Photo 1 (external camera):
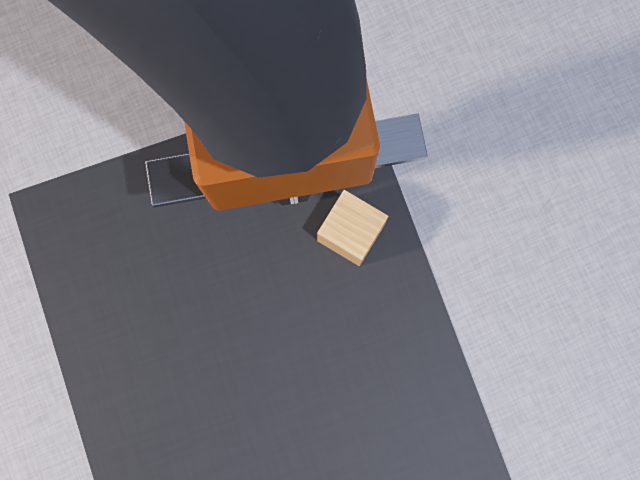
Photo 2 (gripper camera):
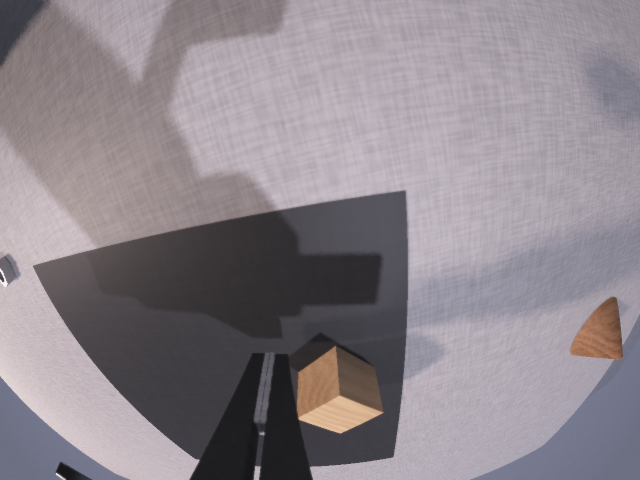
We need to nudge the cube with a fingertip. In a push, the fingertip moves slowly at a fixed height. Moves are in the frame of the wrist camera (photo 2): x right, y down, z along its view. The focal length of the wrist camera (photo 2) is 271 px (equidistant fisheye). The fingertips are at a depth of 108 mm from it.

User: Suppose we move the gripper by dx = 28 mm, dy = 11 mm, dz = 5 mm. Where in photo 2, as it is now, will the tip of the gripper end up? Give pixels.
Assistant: (336, 376)

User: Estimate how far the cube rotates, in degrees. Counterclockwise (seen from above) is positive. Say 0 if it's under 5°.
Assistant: -34
